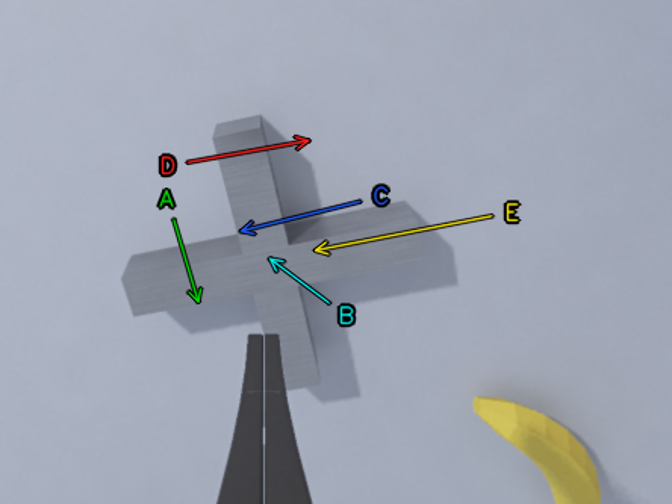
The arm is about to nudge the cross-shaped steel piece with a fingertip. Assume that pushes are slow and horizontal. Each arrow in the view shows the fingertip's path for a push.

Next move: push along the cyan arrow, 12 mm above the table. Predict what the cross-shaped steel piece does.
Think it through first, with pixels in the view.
The push goes from (329, 303) to (270, 259).
In the view, it goes mostly left.
The center of mass is at (270, 258).
The push's line passes through the center of mass.
Pushing left, through the center of mass, slides it with almost no turn.
Answer: It slides along with almost no turn.
